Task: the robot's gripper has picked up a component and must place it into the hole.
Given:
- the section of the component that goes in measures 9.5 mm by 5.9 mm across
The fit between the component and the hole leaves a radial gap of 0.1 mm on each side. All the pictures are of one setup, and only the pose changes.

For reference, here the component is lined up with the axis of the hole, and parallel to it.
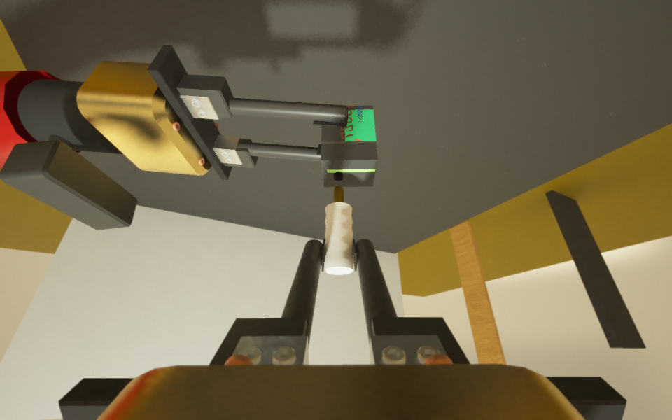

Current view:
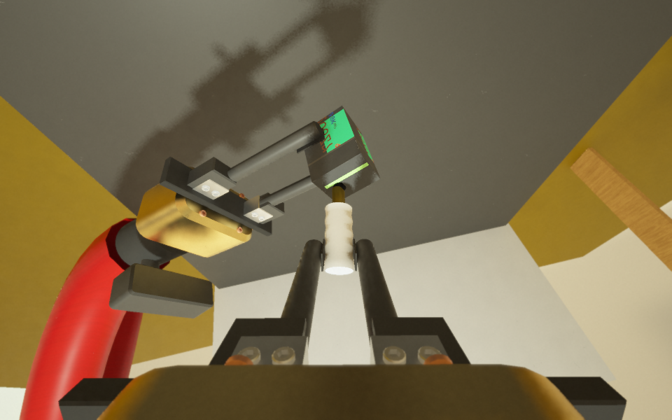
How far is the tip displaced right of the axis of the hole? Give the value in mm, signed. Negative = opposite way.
-1.2
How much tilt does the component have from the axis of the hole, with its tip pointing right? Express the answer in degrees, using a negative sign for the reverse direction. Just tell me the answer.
14
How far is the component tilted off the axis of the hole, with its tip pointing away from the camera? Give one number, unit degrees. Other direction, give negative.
-5
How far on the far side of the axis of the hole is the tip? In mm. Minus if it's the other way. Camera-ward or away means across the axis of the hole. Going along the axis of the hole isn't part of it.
0.6
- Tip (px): (338, 190)

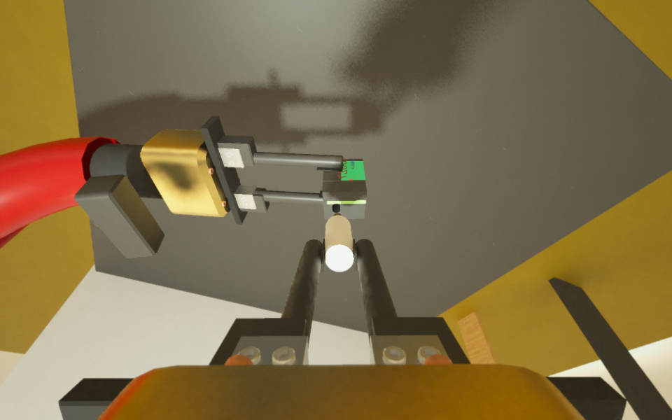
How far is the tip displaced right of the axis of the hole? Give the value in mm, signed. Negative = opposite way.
1.0
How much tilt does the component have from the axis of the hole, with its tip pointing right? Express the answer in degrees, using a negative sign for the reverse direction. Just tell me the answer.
0
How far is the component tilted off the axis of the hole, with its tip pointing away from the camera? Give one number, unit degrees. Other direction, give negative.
22
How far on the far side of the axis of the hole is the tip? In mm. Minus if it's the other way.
-13.1
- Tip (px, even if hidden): (337, 219)

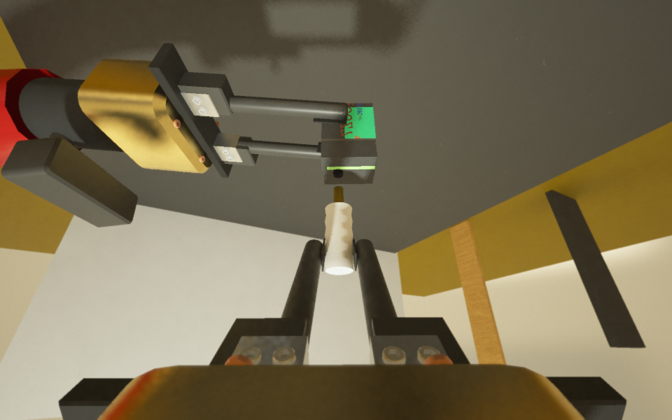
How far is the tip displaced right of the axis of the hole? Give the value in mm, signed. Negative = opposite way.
0.0
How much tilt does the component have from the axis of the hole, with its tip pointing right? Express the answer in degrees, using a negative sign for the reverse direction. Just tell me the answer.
0
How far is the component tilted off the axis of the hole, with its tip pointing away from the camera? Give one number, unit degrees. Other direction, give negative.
0
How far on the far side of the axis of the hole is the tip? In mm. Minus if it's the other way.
0.1
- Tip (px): (338, 190)

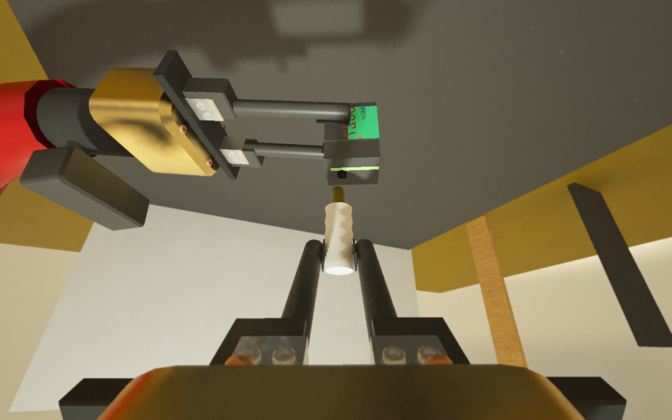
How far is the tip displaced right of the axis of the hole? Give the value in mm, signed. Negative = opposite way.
-2.2
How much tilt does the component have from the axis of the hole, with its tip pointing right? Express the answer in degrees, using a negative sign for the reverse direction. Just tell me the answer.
-1
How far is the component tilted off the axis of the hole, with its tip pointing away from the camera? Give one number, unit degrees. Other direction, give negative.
1
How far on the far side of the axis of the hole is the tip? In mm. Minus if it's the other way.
0.7
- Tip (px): (338, 190)

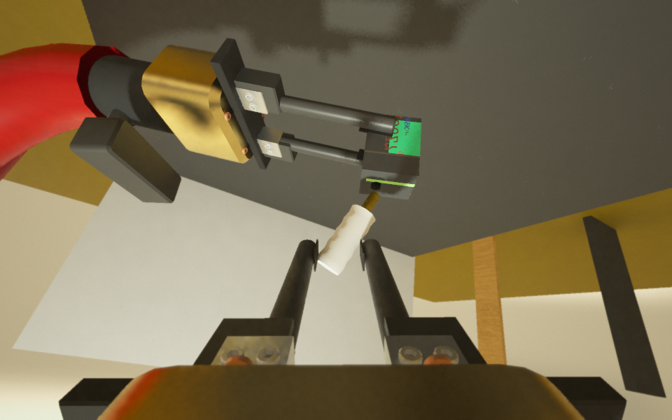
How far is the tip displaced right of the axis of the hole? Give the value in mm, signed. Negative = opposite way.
0.4
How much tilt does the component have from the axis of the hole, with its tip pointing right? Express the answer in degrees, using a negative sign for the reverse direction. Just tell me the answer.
25
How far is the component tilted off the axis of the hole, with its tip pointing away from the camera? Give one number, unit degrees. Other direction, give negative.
-4
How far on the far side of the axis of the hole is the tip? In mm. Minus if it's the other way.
-7.7
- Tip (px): (375, 195)

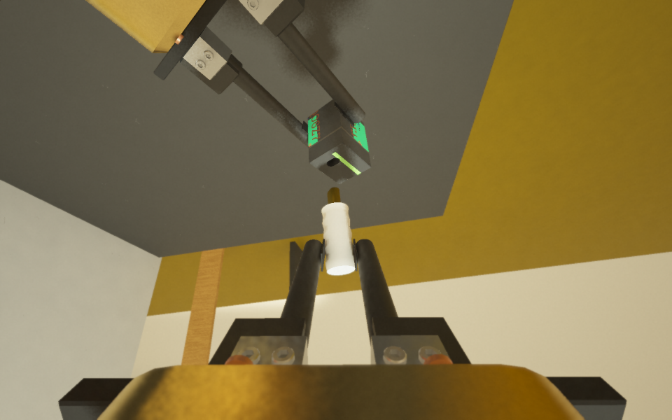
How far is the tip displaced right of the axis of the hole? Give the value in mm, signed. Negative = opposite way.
-1.6
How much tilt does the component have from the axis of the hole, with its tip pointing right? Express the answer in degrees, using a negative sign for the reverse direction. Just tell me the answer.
-1
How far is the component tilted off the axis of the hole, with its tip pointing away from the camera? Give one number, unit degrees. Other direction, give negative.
-1
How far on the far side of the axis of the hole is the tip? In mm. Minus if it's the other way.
-2.3
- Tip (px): (333, 191)

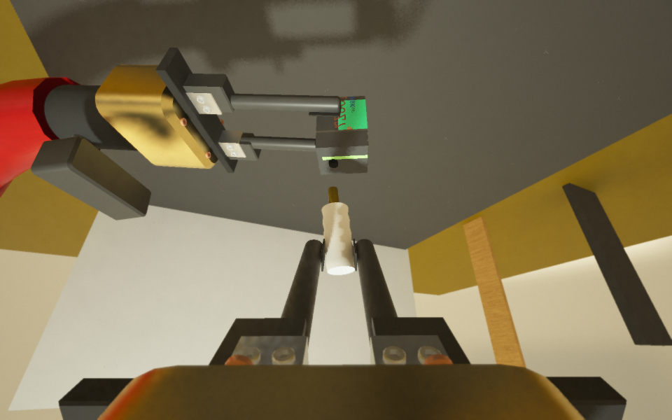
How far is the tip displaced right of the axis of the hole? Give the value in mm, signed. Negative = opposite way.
-0.2
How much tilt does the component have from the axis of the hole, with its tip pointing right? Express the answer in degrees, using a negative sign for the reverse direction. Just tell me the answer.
-5
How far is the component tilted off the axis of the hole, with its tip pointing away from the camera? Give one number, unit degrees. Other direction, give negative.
1
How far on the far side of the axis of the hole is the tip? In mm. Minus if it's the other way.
-4.7
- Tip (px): (333, 190)
